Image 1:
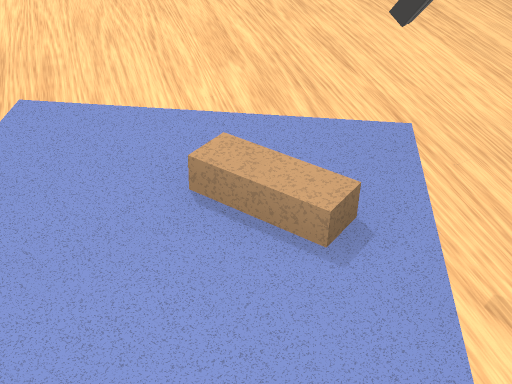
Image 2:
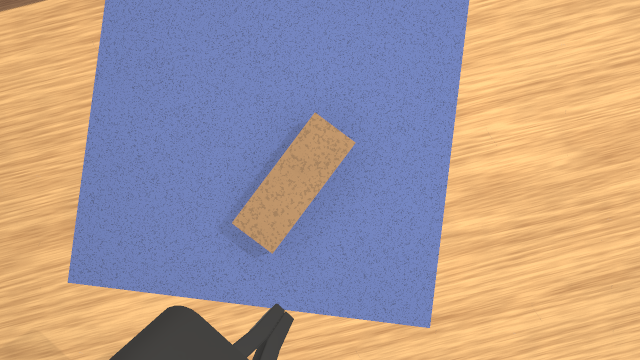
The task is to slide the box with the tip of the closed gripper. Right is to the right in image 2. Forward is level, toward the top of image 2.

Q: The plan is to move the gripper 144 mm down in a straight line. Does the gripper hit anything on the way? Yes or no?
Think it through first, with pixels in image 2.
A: Path of the gripper's tip: (279, 315) to (296, 261)
Height above the table: 130 mm to -14 mm
After 127 mm, a finger hits the table at (292, 269).
Answer: Yes
